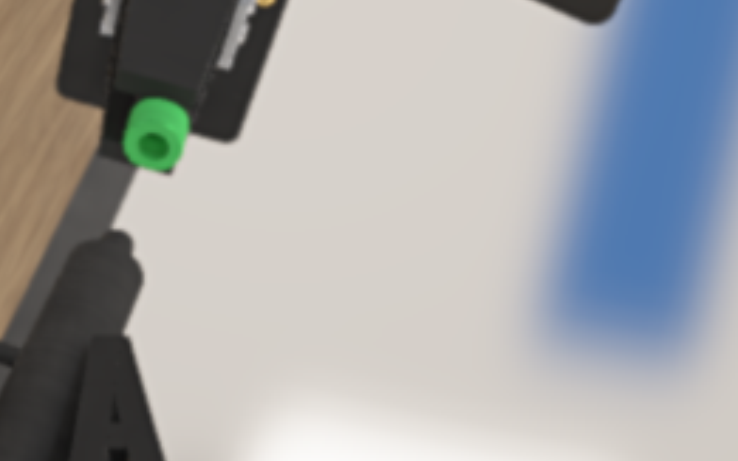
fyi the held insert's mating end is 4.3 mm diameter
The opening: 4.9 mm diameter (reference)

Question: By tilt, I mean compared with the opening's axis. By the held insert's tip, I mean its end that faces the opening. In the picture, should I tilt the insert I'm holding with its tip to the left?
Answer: Yes
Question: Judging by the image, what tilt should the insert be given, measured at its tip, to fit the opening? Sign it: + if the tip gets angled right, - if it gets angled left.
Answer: -7°
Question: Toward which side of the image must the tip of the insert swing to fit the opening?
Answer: Left
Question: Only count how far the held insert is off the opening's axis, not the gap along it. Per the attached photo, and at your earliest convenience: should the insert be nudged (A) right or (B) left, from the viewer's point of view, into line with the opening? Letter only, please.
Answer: A
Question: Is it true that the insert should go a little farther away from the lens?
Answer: Yes
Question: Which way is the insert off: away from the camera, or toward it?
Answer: toward
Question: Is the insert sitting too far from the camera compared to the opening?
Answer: No
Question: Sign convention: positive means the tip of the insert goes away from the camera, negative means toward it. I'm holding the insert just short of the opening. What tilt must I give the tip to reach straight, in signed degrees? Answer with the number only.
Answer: 3
